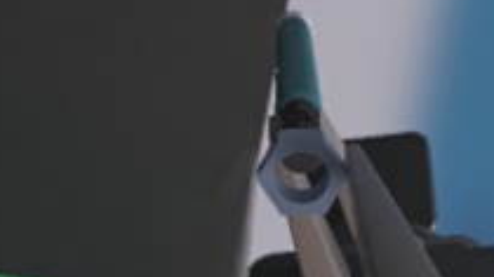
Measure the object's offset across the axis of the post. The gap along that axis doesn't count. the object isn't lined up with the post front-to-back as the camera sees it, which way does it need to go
back, away from the camera
